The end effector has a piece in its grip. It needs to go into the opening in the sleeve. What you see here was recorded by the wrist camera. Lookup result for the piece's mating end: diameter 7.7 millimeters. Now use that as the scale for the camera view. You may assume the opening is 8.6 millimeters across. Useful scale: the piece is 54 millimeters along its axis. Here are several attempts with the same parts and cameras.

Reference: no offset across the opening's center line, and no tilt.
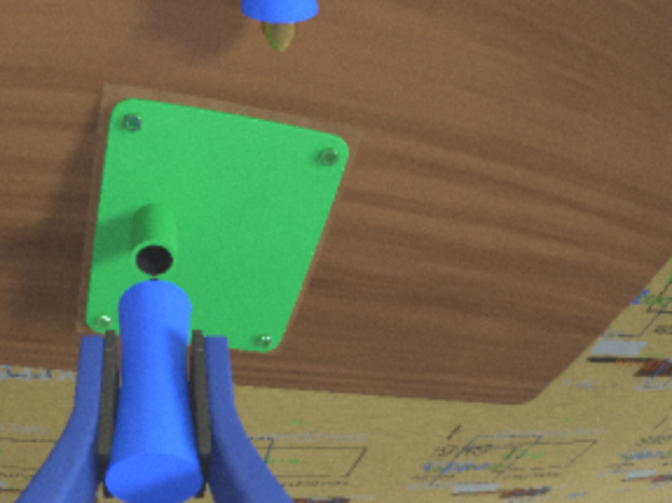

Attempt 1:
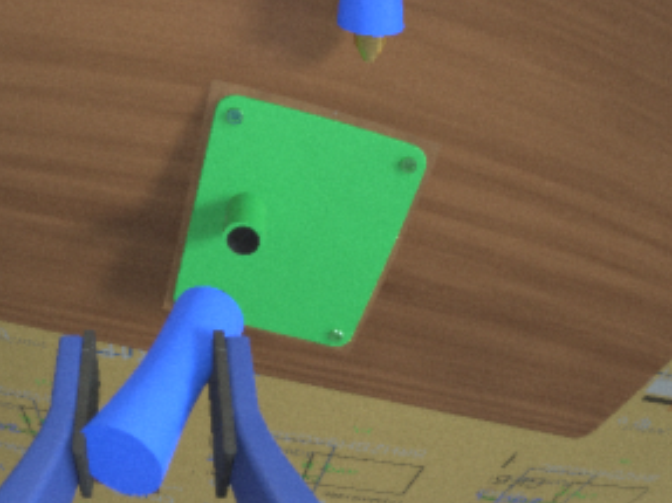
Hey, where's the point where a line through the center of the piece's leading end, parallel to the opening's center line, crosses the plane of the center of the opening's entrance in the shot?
[229, 238]
